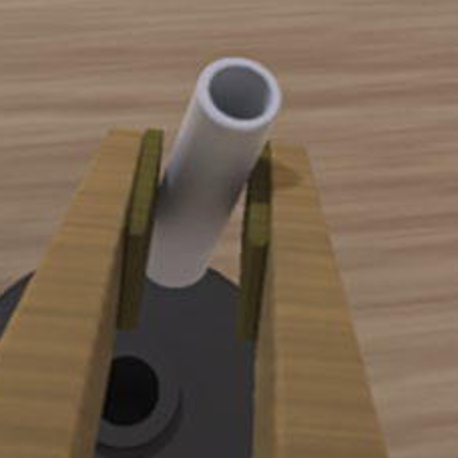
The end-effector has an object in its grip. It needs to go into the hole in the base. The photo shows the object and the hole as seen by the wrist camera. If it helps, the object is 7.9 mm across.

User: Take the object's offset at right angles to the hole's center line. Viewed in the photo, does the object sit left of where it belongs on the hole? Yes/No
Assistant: No
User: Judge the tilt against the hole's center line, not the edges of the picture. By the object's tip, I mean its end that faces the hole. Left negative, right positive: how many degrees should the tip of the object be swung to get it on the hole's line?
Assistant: 6°
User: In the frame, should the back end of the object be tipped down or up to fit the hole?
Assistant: down
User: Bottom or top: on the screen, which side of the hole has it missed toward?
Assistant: top
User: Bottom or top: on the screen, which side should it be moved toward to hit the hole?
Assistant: bottom
